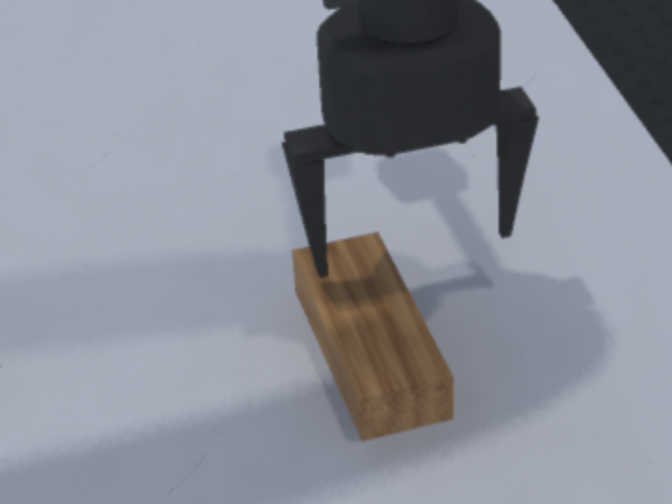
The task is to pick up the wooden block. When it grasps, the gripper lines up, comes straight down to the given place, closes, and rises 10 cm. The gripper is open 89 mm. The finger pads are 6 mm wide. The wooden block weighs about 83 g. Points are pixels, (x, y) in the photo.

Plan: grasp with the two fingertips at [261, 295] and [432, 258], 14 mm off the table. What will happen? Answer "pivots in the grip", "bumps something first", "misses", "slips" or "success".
success
